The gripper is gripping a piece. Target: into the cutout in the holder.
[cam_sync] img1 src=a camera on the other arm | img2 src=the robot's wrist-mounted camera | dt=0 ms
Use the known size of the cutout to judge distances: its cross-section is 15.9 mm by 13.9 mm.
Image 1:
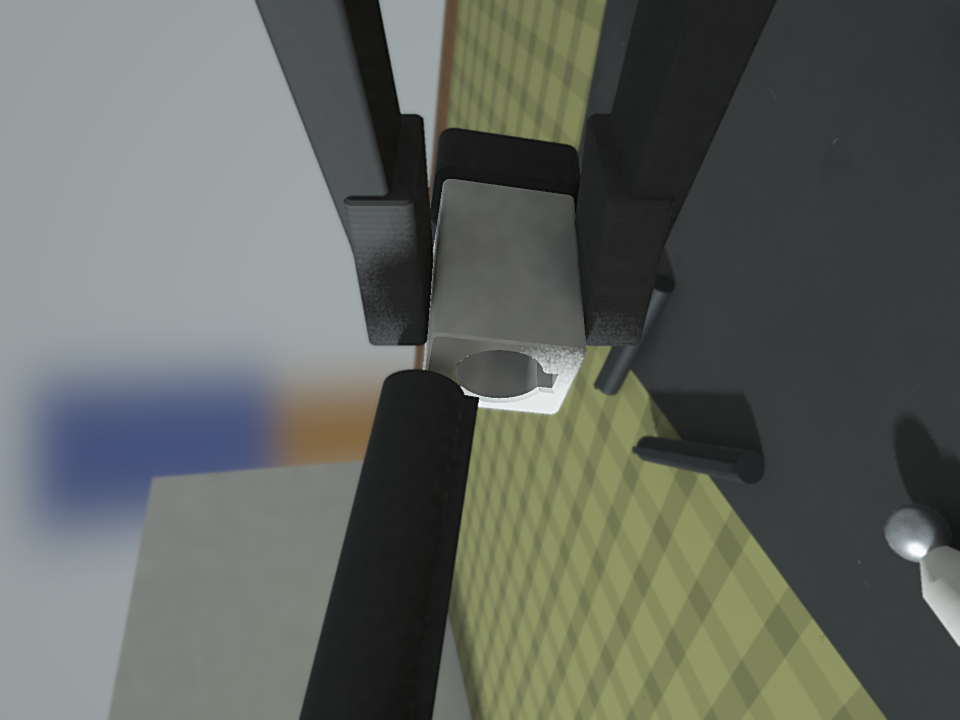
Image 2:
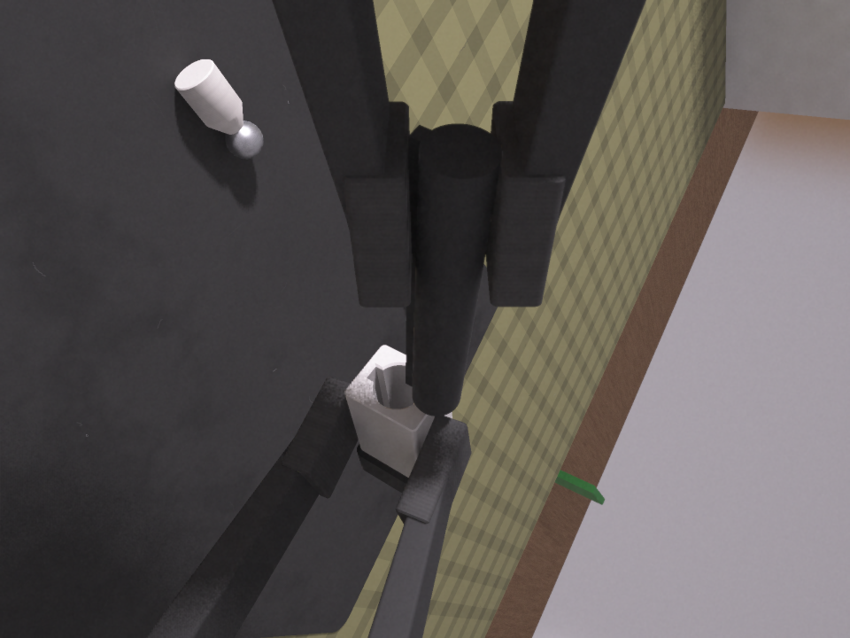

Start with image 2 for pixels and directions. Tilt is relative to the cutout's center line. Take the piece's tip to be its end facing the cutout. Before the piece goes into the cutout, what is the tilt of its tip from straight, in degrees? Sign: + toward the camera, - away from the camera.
-4°

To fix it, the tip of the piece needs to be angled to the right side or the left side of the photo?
It needs to be angled to the right side.

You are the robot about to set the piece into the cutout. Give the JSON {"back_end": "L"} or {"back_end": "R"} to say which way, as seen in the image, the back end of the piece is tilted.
{"back_end": "R"}

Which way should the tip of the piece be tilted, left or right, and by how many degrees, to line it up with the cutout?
Right, 4 degrees

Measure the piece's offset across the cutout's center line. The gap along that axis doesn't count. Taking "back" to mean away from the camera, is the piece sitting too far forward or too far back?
too far forward

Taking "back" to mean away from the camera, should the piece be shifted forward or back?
back

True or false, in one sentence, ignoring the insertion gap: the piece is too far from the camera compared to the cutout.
False, it is not too far from the camera.

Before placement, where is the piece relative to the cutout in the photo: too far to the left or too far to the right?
It's too far to the right.
